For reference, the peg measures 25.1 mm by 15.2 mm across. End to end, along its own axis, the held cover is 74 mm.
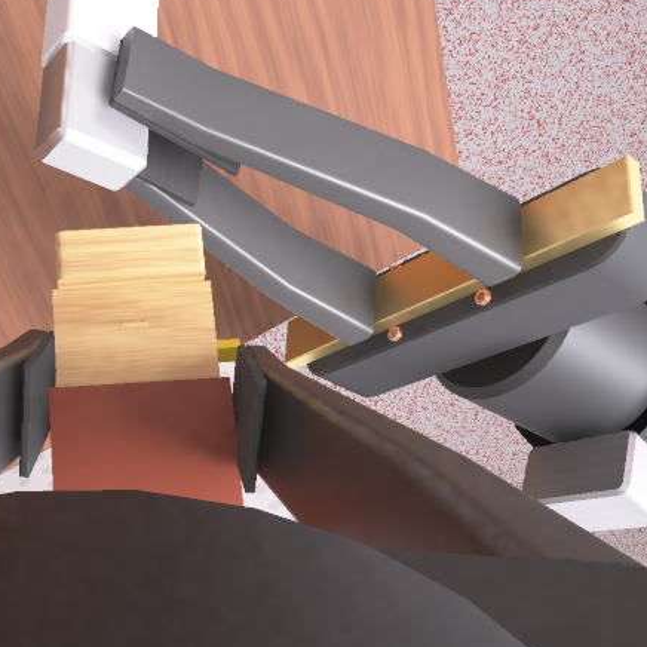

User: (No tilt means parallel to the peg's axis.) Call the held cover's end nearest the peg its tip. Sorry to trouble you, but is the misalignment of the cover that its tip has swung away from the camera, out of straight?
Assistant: No
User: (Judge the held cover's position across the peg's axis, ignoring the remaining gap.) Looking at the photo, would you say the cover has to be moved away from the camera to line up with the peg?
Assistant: Yes
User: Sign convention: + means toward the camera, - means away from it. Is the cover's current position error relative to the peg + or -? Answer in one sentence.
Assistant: The error is +.
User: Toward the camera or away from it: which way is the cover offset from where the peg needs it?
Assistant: Toward
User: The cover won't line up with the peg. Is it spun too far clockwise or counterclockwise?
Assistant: It's spun 32° too far counterclockwise.
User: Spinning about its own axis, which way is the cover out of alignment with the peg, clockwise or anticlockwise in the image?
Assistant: It's out anticlockwise.
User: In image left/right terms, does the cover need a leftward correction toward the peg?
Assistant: Yes
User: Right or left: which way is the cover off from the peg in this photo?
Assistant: It's off to the right.
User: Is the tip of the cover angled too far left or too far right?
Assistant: Too far left
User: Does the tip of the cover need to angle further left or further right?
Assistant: Further right
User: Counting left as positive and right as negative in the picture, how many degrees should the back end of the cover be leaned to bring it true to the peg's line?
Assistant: 7°
